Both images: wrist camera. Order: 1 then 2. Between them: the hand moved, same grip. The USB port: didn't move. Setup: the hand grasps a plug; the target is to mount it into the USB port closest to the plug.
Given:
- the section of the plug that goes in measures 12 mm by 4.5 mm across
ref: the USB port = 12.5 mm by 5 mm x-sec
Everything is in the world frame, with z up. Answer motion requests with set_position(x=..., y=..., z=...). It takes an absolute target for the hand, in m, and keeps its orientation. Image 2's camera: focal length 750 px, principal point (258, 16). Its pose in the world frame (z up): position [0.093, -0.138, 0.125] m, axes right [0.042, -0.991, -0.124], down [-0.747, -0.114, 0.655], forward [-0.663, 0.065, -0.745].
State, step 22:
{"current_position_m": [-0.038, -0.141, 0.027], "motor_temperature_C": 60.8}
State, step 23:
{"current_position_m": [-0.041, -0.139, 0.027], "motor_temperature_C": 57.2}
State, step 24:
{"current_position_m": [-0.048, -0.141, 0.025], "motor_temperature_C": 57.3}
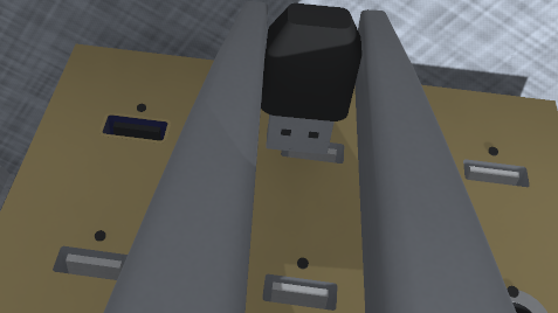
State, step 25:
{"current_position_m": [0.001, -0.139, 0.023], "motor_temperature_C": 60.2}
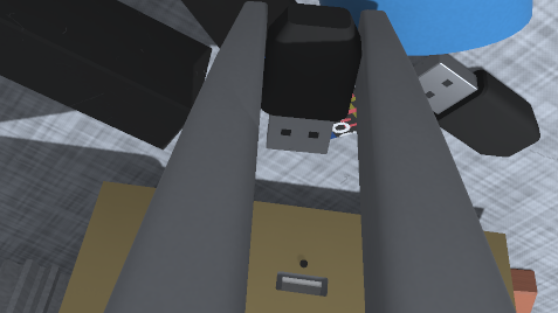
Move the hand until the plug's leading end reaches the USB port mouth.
set_position(x=-0.052, y=-0.144, z=0.023)

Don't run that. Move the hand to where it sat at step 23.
set_position(x=-0.041, y=-0.139, z=0.027)

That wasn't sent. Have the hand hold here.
set_position(x=0.001, y=-0.139, z=0.023)
